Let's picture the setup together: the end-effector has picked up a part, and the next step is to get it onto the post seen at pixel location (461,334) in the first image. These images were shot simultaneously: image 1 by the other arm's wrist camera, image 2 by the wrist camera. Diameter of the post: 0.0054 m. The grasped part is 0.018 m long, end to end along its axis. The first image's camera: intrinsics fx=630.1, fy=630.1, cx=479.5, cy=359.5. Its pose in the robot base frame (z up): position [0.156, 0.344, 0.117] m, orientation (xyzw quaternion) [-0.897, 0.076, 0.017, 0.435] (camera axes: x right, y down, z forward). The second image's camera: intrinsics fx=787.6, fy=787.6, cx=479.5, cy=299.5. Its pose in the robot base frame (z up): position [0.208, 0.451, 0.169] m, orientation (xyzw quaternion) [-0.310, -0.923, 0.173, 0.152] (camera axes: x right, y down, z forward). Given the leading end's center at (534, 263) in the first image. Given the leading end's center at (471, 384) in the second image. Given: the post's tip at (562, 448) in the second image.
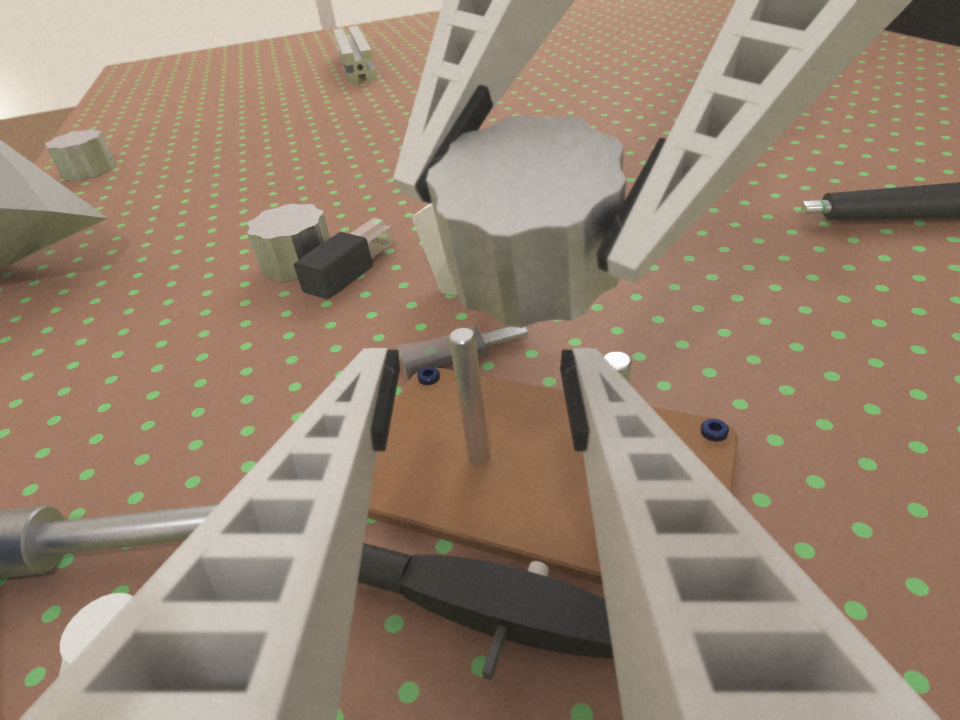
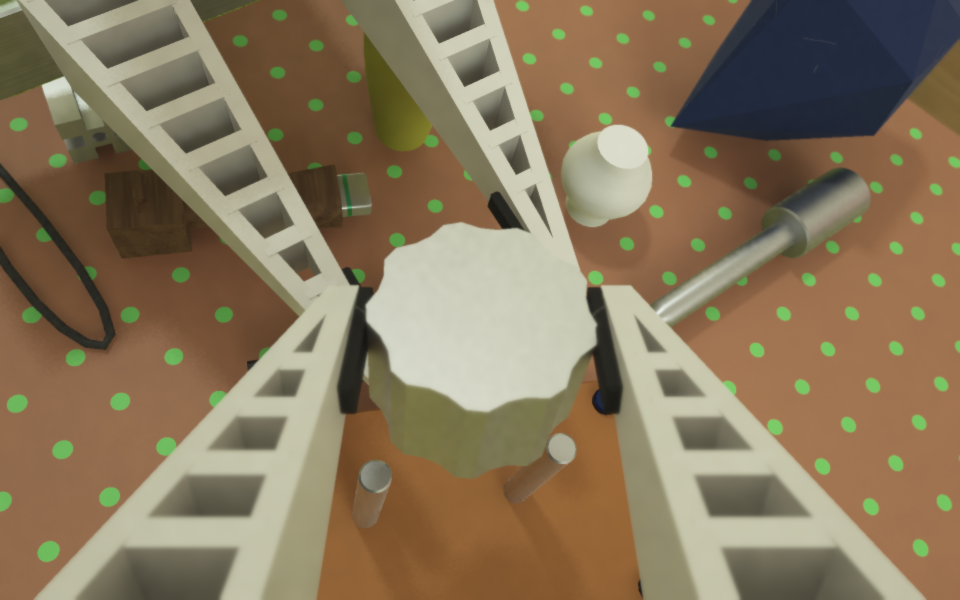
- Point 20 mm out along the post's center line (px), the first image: (449, 248)
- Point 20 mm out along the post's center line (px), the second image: (598, 414)
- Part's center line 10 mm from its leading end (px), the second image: (477, 345)
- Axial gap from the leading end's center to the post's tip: 22.6 mm
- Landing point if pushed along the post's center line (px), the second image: (449, 427)
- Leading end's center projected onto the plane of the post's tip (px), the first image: (539, 368)
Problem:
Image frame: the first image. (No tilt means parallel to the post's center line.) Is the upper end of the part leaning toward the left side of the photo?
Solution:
Yes
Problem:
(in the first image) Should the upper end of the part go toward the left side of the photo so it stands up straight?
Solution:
No
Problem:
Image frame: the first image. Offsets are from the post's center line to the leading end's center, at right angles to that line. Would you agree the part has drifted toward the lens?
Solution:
Yes
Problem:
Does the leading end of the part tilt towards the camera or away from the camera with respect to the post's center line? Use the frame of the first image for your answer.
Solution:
Away
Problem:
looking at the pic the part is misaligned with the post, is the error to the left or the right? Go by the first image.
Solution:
to the right
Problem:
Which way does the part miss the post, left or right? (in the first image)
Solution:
right
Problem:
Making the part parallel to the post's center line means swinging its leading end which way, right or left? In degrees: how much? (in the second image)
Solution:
4° left
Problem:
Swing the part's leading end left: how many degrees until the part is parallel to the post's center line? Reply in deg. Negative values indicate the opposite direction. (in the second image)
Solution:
+4
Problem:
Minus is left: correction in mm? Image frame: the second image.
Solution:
19.4 mm
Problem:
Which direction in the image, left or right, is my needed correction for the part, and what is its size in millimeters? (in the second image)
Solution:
Right, 19.4 mm
